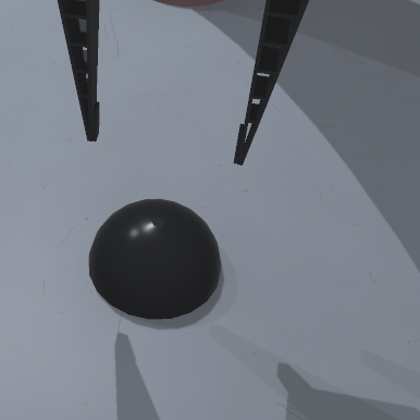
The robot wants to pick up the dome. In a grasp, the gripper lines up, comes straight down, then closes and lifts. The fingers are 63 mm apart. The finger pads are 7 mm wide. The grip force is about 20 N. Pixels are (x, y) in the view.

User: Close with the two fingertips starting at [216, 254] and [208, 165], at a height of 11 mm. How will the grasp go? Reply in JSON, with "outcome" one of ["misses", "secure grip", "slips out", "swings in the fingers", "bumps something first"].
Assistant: {"outcome": "bumps something first"}
